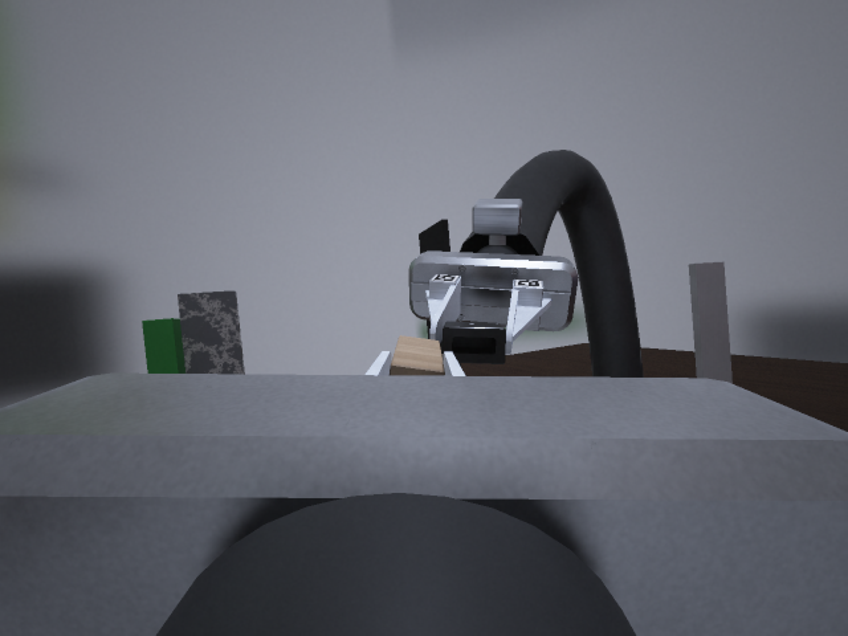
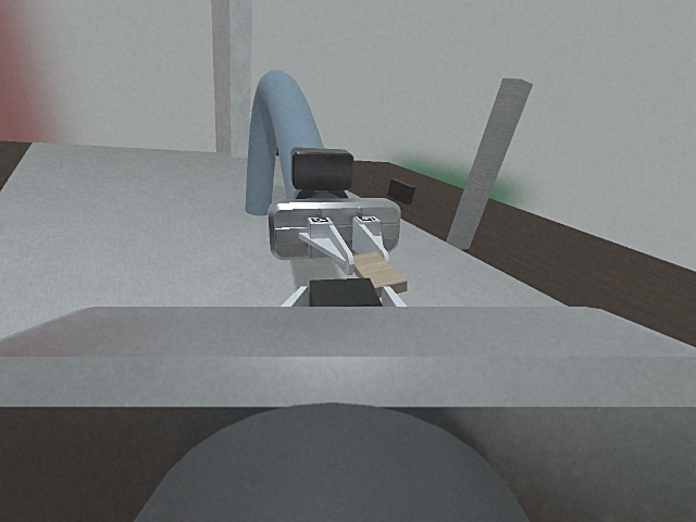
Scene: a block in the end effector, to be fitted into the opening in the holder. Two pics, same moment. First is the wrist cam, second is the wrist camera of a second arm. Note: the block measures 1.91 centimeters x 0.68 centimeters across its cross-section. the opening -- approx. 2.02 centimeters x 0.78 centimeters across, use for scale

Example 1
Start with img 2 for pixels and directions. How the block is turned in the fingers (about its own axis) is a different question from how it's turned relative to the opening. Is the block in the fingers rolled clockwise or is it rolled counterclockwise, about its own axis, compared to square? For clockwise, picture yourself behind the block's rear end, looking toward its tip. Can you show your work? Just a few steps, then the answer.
Across its tip, its midline runs from (373, 293) to (406, 286)
Square in the fingers, that would run from (373, 291) to (406, 288)
So it's rolled about 7° clockwise
Answer: Clockwise
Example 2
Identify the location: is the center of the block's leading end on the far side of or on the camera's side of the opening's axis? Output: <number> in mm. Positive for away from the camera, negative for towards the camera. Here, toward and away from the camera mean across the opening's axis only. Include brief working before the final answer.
Tip at (390, 289), opening at (339, 293)
Gap along the axis ≈ 1.3 mm
Pushed straight in, it lands at (391, 291)
Its miss has a component of 16.7 px away from the camera
Scale that way ≈ 1.67 px/mm
Offset = 16.7 / 1.67 = 10.0 mm
Answer: 10.0
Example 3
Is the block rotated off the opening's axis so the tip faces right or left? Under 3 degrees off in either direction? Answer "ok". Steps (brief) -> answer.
Tip at (390, 289)
30 mm back along its center line: (370, 267)
If it were straight, that would be at (375, 262)
The difference has a component of 6.5 px left
At about 1.7 px/mm, that's 6.5 / 1.7 = 3.8 mm
Its rear end leans asin(3.8 / 30) = 7° that way, so its tip points right
Answer: Right
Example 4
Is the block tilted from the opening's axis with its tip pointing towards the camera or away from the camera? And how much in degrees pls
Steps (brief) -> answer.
Tip at (390, 289)
30 mm back along its center line: (370, 267)
If it were straight, that would be at (375, 262)
The difference has a component of 2.8 px away from the camera
At about 1.45 px/mm, that's 2.8 / 1.45 = 1.9 mm
Its rear end leans asin(1.9 / 30) = 4° that way, so its tip points towards the camera
Answer: Towards, 4 degrees
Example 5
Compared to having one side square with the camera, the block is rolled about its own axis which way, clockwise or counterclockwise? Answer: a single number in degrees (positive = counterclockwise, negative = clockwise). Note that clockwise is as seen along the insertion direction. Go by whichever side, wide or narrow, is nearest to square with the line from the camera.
33
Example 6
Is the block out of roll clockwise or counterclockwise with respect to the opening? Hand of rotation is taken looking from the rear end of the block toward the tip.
Clockwise
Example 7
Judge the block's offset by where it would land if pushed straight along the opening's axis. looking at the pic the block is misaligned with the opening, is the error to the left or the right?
to the right
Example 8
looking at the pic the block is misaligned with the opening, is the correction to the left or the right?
to the left
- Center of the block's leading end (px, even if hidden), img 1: (418, 344)
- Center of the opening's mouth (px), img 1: (473, 345)
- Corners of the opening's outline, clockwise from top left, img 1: (452, 336), (496, 337), (495, 354), (451, 353)
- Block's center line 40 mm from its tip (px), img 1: (417, 372)
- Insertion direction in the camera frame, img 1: [0.08, -0.06, 0.99]
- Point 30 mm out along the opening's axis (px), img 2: (332, 264)
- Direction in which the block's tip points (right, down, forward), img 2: [0.26, 0.35, -0.90]
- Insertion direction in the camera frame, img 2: [0.17, 0.46, -0.87]
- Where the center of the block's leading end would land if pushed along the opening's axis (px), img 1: (418, 344)
